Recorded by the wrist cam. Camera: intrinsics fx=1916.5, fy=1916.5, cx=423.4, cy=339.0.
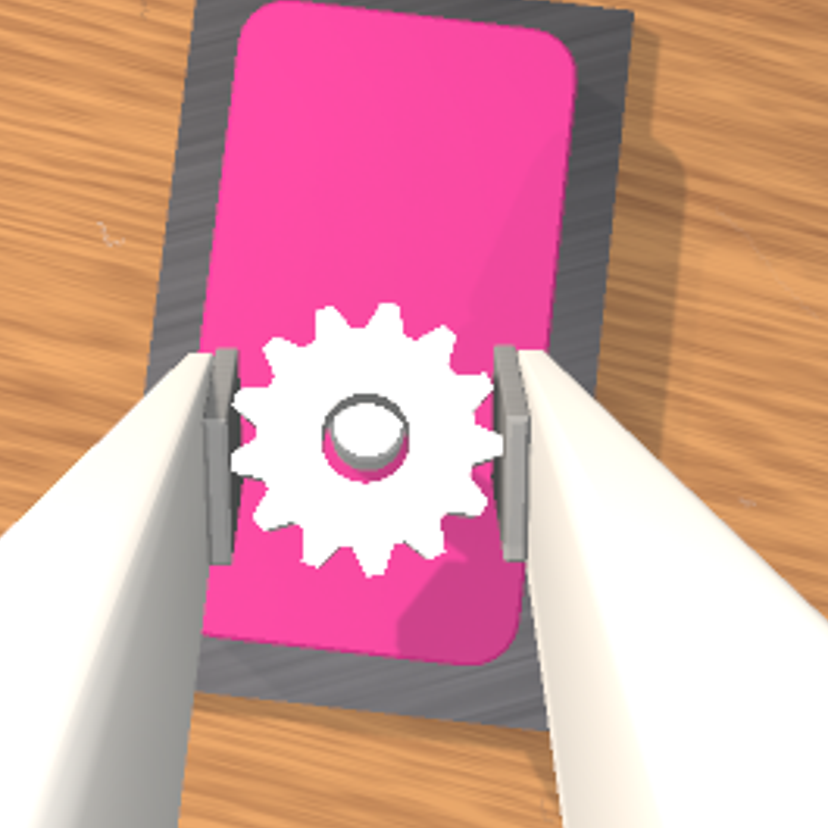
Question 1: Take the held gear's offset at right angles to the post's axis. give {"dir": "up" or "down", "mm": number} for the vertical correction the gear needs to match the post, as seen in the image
{"dir": "up", "mm": 3}

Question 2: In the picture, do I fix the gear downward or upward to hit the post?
Fix it upward in the picture.

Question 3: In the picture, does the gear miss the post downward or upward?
It misses downward in the picture.
